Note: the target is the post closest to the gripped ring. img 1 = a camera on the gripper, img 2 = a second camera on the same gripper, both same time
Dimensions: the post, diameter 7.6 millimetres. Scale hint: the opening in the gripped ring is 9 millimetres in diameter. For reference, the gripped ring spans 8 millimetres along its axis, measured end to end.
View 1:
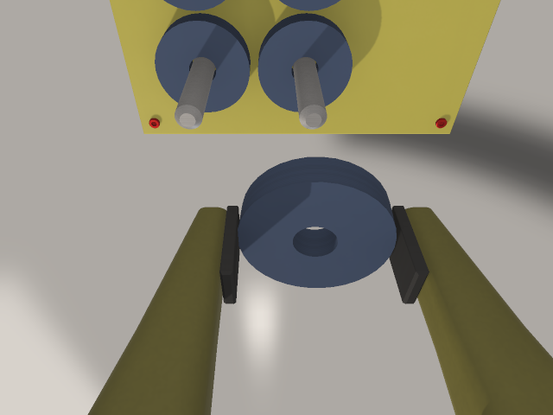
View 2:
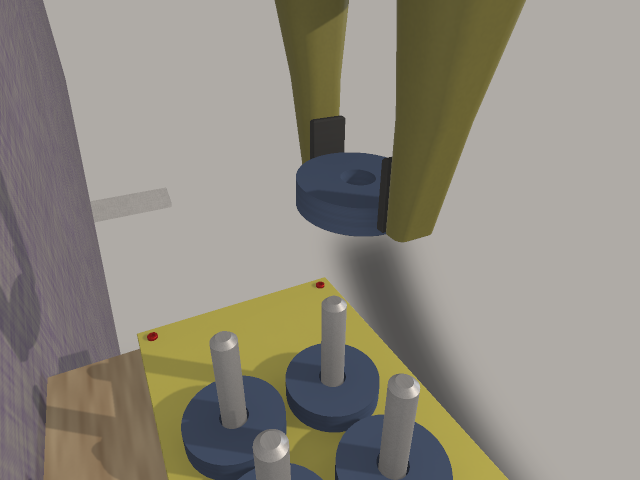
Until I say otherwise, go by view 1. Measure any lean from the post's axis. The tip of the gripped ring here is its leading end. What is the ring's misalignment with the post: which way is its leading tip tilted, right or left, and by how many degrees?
Right, 4 degrees
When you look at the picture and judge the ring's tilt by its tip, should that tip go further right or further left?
The tip should go further left.
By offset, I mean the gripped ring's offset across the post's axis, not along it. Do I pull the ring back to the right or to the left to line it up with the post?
right
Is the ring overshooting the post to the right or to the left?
left
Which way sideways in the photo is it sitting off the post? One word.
left
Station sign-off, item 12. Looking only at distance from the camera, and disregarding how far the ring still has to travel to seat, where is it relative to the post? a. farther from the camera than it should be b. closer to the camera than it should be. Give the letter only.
a
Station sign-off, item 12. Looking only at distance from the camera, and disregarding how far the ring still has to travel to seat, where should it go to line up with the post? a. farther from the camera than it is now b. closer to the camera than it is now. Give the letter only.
b
